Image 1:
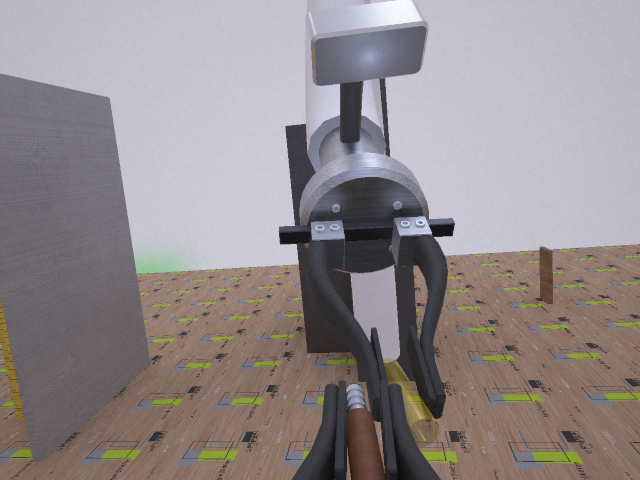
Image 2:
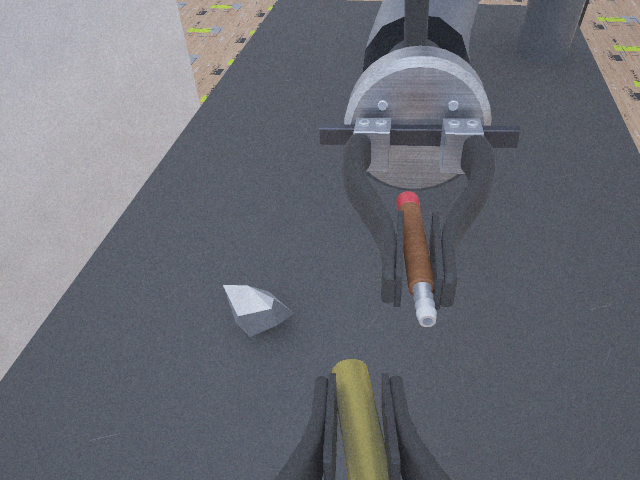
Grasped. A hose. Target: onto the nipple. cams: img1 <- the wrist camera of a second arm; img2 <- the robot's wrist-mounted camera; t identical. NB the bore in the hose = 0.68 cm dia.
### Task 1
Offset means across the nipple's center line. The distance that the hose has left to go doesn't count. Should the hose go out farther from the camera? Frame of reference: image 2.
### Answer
No

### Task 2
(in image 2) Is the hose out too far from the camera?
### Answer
Yes

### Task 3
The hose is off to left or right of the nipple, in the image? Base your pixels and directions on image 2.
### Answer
Left

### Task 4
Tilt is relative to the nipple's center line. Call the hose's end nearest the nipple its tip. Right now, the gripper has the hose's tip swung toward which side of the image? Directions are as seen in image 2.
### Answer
Left
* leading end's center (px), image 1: (423, 433)
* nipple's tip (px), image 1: (354, 390)
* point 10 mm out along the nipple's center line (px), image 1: (351, 373)
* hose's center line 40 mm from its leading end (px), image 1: (386, 370)
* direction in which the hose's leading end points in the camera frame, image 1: [0.17, 0.27, -0.95]
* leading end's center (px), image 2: (349, 369)
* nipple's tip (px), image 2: (427, 321)
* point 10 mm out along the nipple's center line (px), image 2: (432, 347)
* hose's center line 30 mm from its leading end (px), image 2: (366, 457)
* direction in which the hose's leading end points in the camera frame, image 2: [-0.09, -0.59, 0.80]
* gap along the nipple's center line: 2.6 mm
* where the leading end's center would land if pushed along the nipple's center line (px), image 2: (349, 363)
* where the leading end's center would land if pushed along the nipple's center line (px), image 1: (425, 438)
